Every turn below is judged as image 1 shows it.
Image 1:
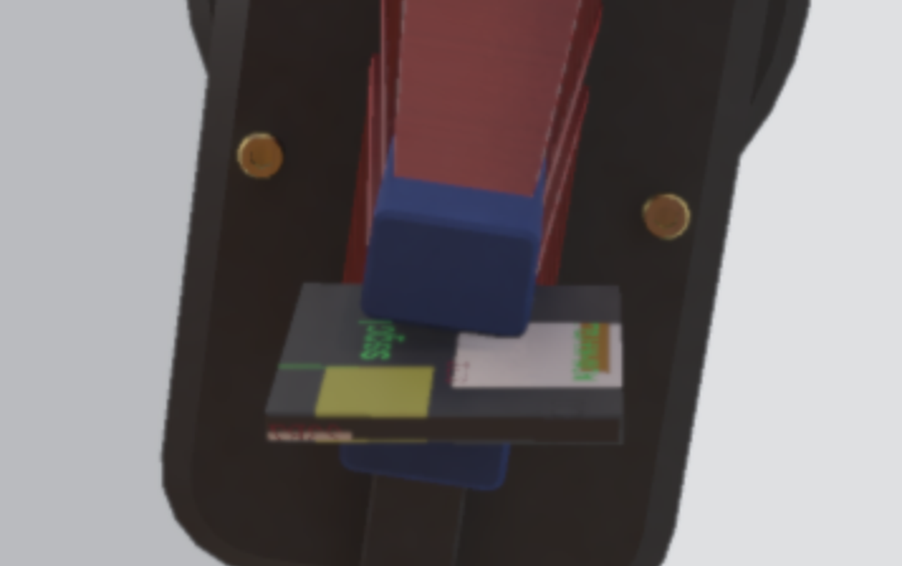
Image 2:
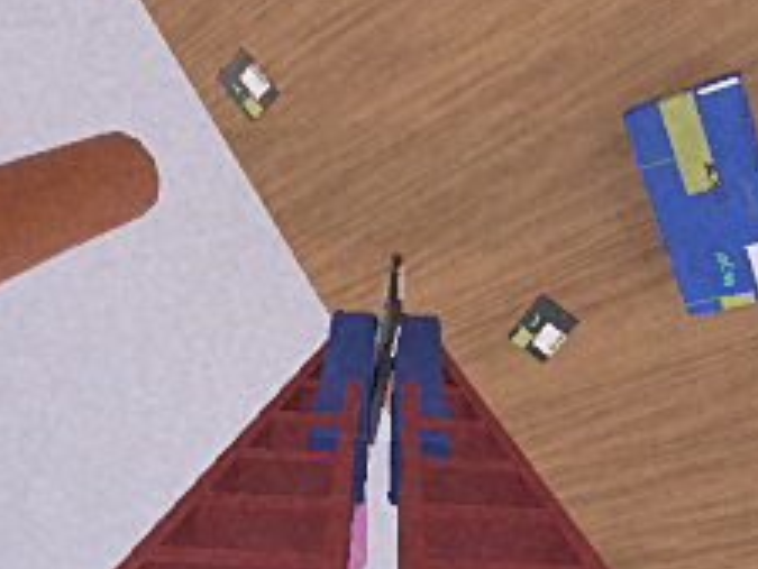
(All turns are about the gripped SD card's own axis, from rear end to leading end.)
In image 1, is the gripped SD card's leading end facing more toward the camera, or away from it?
Toward
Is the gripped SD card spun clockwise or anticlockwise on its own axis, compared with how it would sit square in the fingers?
Anticlockwise
